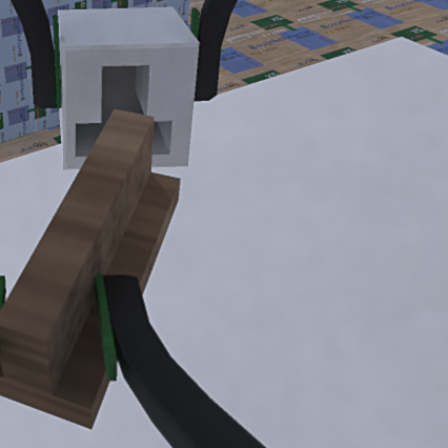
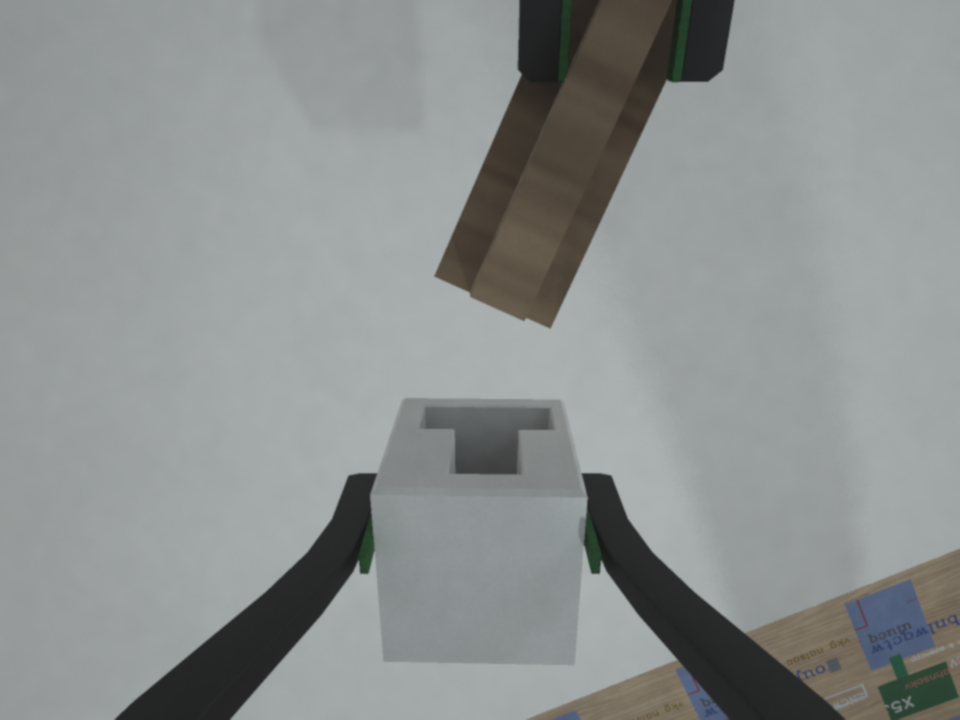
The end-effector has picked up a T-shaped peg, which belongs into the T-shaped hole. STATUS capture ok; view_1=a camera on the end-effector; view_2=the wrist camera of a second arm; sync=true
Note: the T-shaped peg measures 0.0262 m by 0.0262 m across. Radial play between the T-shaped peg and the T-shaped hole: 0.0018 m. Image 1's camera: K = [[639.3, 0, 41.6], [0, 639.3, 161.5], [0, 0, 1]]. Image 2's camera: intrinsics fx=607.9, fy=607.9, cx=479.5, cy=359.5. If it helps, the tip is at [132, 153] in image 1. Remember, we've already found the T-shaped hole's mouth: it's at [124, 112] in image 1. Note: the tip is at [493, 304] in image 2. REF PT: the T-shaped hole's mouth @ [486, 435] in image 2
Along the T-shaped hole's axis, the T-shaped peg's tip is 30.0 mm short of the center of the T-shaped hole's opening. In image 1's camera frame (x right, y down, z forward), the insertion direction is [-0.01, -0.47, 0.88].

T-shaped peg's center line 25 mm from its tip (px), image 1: [101, 217]
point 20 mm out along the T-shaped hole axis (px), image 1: [133, 141]
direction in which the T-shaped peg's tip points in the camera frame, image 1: [0.39, -0.62, 0.68]
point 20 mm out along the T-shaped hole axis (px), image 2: [486, 349]
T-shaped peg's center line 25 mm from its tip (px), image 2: [547, 184]
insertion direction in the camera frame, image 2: [0.00, 0.93, 0.37]
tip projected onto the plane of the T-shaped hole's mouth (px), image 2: [492, 439]
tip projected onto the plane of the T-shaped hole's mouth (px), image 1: [119, 108]
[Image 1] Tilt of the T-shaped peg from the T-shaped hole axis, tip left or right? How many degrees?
27° right
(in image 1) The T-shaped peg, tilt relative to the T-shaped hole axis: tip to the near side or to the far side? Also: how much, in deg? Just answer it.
6° to the near side
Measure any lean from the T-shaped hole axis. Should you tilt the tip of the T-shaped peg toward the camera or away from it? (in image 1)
away
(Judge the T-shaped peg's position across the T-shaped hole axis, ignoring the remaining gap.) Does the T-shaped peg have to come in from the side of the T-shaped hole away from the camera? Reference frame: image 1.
No
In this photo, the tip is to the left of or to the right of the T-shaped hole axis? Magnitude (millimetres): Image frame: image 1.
1.0 mm left
